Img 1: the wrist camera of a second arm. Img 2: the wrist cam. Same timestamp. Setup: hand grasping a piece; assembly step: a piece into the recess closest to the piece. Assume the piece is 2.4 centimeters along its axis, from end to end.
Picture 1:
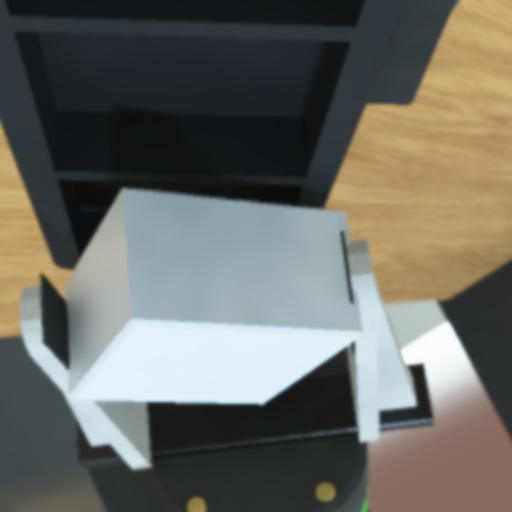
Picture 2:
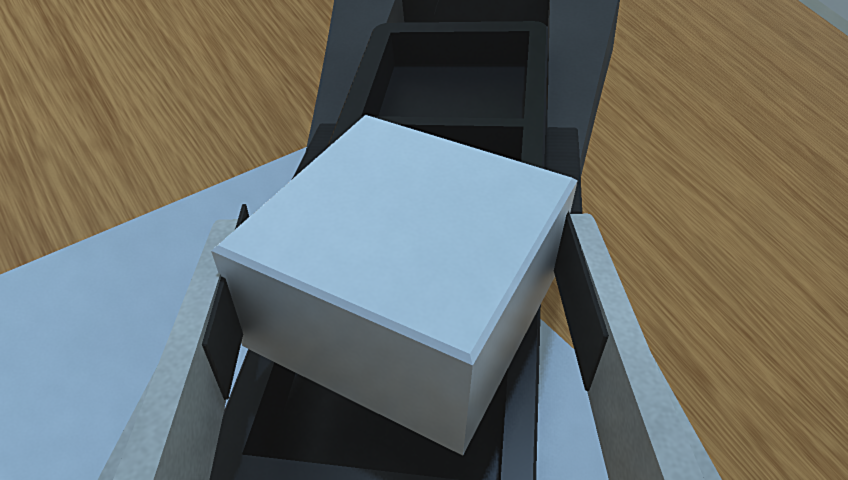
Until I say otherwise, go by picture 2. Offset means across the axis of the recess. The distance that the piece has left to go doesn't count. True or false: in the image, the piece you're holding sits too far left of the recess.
False

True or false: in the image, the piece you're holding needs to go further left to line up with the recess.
True

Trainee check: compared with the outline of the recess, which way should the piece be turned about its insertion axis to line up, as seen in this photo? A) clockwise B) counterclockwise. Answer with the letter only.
B

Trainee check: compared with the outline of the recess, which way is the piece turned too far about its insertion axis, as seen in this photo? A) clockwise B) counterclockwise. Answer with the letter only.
A

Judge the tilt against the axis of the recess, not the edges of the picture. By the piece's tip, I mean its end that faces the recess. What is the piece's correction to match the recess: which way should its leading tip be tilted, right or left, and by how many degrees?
Right, 7 degrees

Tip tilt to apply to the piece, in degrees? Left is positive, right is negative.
-7°

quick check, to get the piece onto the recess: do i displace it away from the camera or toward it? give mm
toward the camera, 4 mm

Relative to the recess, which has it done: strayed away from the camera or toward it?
away

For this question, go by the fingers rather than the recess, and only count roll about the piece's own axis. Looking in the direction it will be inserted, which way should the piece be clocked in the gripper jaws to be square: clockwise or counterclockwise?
Counterclockwise

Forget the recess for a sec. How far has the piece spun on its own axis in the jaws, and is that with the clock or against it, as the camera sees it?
30 degrees with the clock

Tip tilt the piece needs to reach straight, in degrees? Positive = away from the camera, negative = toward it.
+3°
